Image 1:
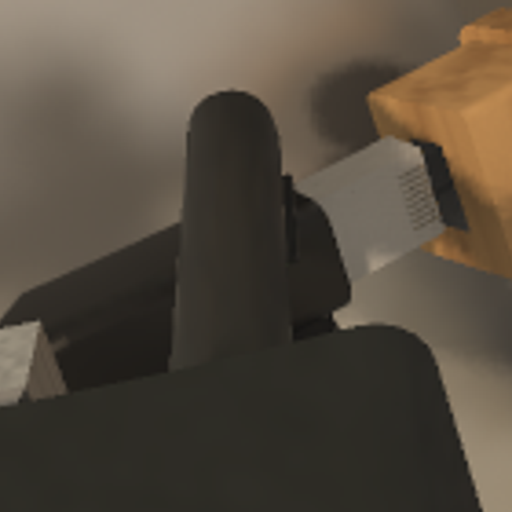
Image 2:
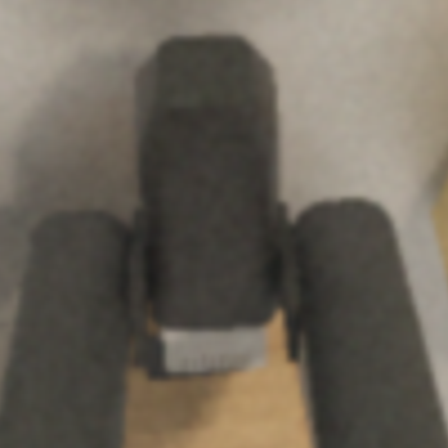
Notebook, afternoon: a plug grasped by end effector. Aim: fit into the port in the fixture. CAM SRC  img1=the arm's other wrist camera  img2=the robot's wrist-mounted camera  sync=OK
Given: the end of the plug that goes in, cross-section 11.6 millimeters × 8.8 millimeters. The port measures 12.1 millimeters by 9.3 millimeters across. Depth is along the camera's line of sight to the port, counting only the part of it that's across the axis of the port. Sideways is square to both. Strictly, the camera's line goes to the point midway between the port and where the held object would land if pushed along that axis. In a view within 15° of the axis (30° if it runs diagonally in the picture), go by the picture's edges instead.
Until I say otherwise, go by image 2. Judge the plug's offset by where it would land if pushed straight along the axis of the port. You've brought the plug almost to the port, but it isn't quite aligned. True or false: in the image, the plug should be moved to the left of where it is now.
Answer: True

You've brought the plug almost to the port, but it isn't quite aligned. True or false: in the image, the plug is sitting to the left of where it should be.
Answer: False

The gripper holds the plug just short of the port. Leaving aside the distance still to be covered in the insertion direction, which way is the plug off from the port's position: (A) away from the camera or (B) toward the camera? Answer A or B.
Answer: B

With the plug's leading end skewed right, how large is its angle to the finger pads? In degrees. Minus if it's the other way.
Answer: 0

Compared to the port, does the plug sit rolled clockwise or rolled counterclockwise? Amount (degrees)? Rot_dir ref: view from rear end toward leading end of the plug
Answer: 5 degrees clockwise

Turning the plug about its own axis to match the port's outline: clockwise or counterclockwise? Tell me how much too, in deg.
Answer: 5 degrees counterclockwise
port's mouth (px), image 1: (440, 185)
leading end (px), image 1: (418, 183)
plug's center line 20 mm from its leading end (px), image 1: (273, 258)
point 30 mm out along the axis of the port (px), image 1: (224, 298)
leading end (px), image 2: (216, 348)
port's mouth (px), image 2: (194, 352)
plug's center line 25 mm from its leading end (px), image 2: (211, 231)
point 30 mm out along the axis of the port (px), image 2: (186, 215)
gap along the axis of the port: 3.6 mm
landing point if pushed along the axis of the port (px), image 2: (216, 363)
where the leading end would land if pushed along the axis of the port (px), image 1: (442, 169)
